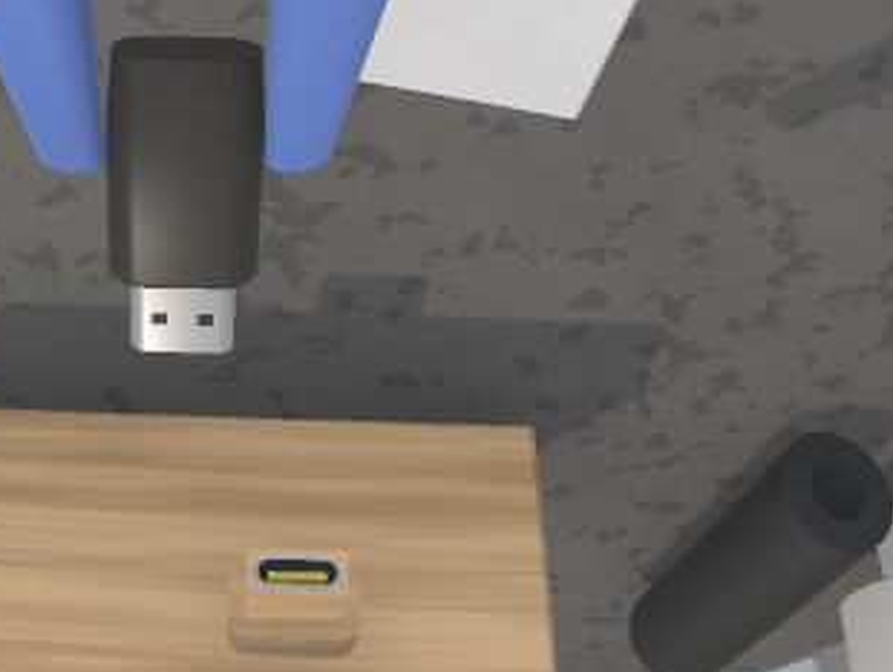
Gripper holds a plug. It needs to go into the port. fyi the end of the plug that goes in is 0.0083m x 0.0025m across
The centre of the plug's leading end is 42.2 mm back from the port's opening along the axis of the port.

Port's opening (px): [297, 572]
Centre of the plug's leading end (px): [182, 345]
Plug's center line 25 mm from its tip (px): [186, 56]
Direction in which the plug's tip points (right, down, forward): [-0.03, 0.84, 0.55]
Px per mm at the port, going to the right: 9.0
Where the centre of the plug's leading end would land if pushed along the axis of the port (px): [195, 566]
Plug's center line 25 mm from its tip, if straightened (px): [169, 127]

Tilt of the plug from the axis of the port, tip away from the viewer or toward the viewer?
Toward

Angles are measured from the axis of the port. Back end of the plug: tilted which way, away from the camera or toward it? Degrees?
Away from the camera, 22°

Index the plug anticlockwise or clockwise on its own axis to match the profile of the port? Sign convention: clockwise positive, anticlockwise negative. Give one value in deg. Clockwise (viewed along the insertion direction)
2

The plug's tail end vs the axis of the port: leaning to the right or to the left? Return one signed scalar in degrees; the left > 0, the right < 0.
-1

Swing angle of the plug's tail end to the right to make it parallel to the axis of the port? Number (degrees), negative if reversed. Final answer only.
-1

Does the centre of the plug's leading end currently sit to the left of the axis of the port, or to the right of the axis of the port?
Left
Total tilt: 22°
